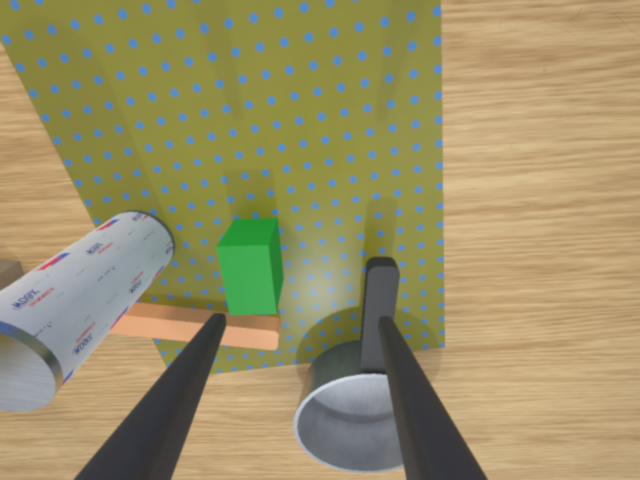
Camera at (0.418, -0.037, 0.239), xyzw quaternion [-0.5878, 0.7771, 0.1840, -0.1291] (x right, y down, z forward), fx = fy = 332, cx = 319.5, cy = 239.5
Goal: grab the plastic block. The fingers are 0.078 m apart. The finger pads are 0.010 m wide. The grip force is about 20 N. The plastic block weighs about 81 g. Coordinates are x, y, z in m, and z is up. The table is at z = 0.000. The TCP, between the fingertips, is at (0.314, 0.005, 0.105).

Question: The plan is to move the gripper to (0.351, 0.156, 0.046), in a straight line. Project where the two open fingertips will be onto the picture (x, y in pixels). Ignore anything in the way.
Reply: (25, 267) and (138, 269)

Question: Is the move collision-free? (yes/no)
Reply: no

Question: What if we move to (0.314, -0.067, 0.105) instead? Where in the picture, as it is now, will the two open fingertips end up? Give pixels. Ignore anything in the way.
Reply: (364, 288) and (526, 291)

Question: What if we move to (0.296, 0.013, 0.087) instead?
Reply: (232, 325) and (365, 327)
